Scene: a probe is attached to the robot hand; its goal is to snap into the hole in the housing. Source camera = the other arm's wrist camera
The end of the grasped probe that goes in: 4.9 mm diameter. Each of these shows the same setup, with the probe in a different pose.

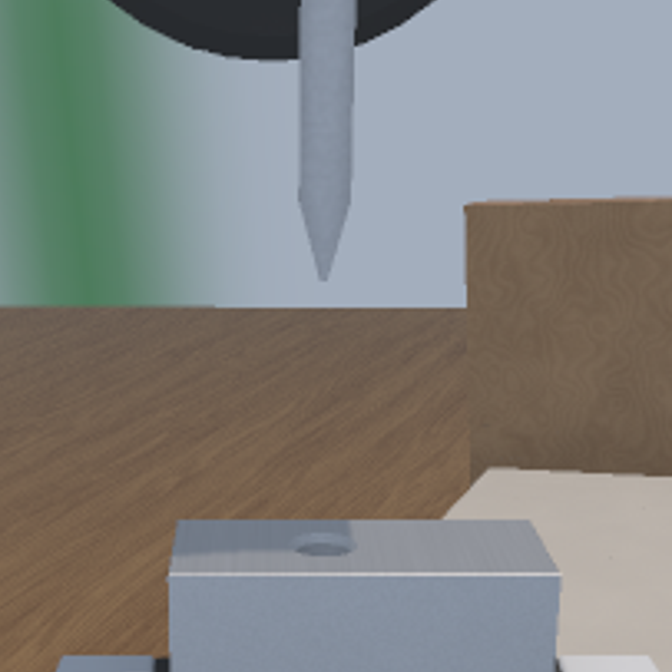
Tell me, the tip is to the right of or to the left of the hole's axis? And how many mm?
0 mm
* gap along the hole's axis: 25 mm

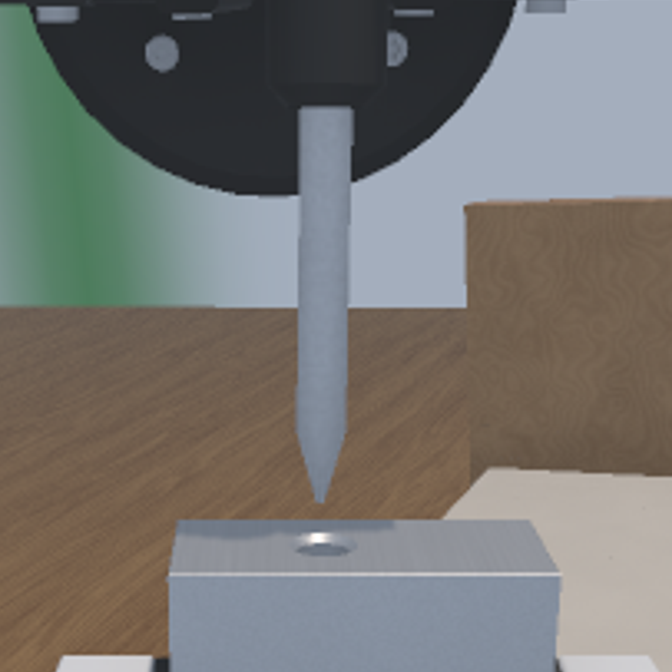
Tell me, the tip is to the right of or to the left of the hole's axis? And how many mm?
0 mm
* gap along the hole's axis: 3 mm

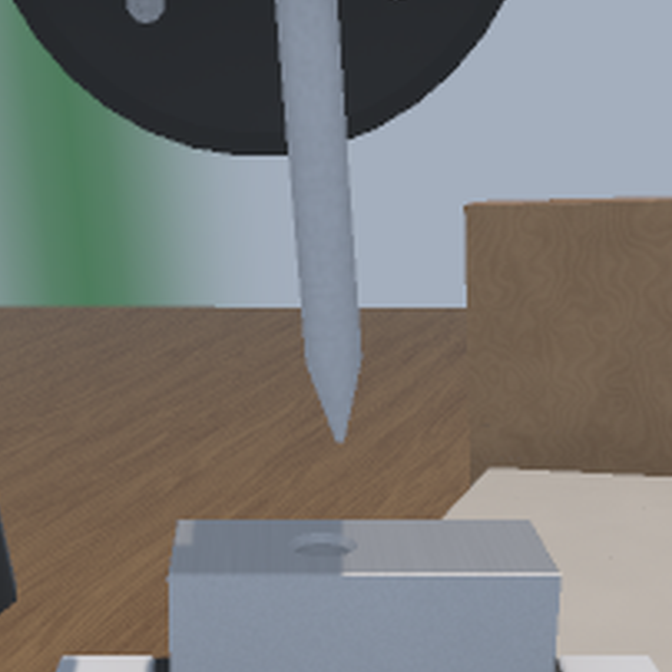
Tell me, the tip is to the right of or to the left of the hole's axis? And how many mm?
right, 1 mm
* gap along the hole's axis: 13 mm

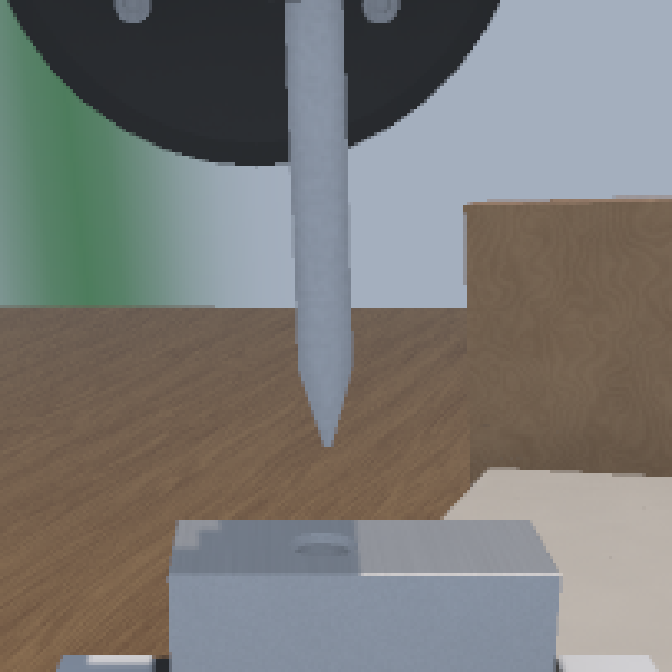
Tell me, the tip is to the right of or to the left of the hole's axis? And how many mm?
0 mm
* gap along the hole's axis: 12 mm

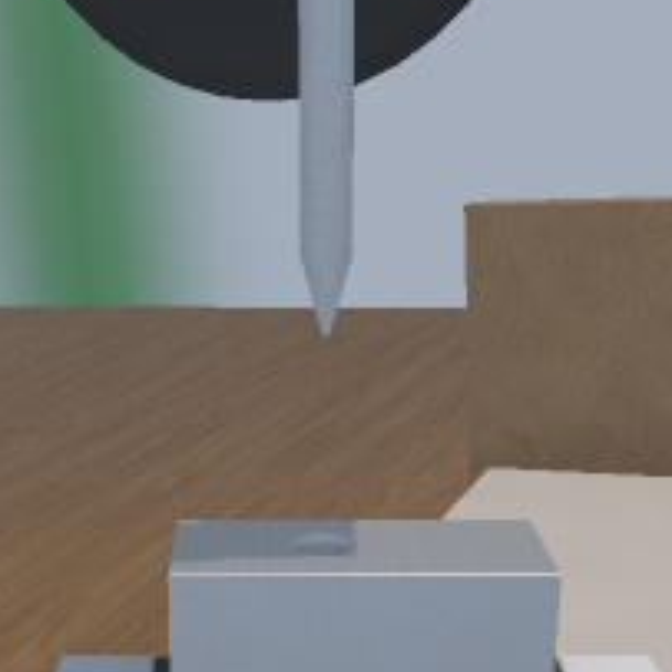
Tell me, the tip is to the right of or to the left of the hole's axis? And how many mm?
0 mm
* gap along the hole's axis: 20 mm

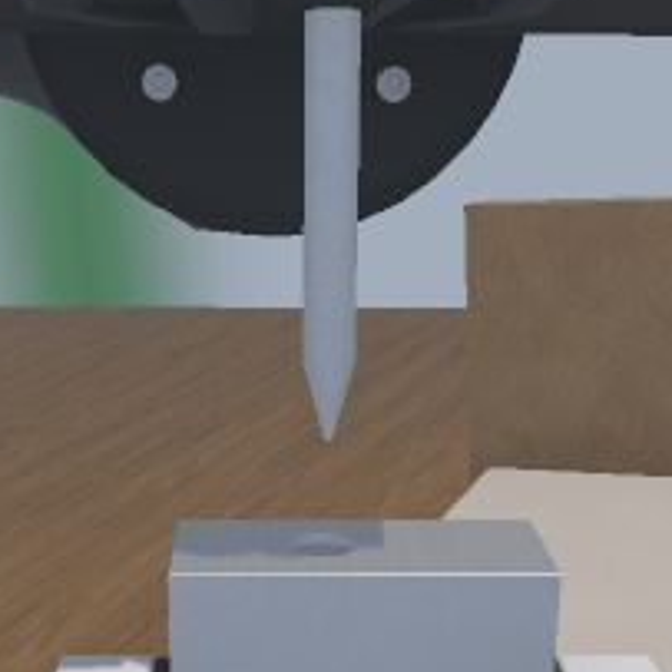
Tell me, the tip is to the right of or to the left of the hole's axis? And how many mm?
0 mm
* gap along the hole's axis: 11 mm

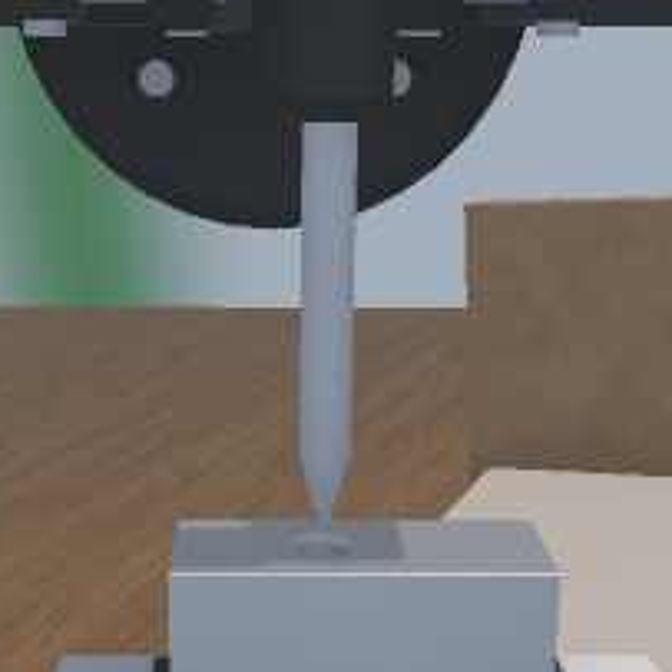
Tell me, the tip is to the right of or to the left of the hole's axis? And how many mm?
0 mm
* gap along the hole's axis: 2 mm

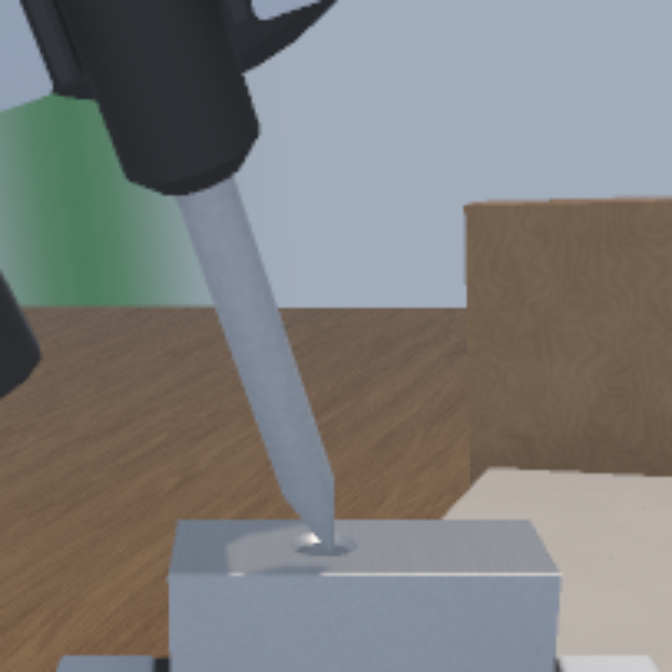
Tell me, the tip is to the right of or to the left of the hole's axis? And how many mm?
right, 1 mm
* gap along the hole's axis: 2 mm
